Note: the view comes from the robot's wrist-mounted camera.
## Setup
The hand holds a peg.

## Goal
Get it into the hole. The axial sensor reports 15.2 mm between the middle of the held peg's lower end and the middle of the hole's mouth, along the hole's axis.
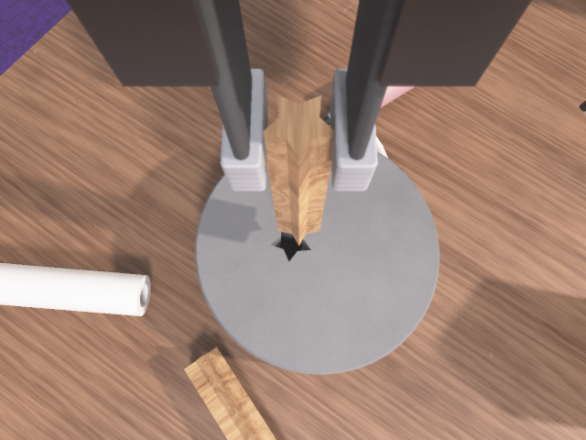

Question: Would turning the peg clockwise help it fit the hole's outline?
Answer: Yes.
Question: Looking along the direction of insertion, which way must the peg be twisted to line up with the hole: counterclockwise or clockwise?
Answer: clockwise
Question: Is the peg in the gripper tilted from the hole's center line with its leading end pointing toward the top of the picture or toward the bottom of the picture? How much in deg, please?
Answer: 0°
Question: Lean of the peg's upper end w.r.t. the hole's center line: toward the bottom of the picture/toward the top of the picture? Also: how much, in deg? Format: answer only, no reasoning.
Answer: 0°
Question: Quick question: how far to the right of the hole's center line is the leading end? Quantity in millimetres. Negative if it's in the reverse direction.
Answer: +2.4
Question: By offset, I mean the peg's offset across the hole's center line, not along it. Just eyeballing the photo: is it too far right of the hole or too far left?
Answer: It's too far right.
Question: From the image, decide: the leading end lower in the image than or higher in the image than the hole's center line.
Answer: Higher
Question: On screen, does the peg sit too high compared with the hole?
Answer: Yes
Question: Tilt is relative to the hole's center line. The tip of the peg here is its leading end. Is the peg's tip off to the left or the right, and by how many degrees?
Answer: The right, 3°
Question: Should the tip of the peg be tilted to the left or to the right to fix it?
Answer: The tip should be tilted to the left.
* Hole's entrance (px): [291, 240]
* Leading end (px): [299, 224]
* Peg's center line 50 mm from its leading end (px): [299, 175]
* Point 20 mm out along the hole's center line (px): [293, 228]
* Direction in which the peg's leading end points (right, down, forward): [0.00, 0.29, 0.96]
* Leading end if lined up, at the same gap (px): [293, 231]
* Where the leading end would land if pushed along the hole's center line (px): [297, 234]
